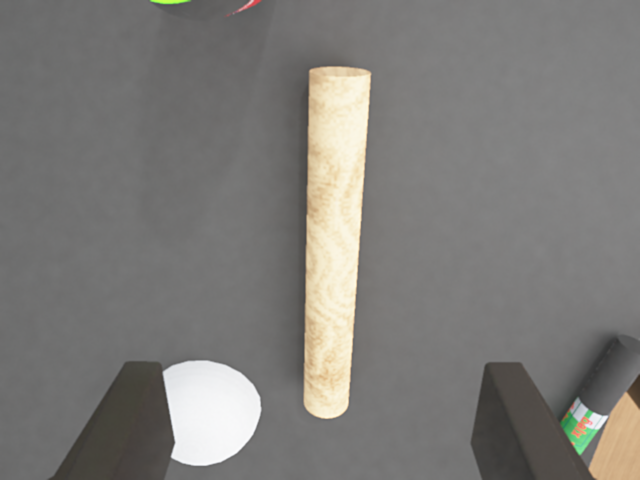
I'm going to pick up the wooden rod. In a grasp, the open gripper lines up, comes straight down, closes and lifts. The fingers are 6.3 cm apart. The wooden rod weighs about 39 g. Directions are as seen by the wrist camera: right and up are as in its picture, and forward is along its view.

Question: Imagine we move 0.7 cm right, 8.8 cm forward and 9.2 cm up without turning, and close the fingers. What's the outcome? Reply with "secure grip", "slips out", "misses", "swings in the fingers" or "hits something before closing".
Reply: secure grip

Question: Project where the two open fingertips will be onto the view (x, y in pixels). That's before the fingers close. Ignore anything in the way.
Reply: [256, 84] and [424, 84]

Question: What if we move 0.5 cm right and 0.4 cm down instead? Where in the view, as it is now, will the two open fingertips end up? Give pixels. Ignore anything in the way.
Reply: [192, 423] and [498, 424]

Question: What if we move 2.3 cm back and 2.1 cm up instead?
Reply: [127, 318] and [521, 319]

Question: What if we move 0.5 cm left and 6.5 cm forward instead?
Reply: [210, 341] and [400, 341]
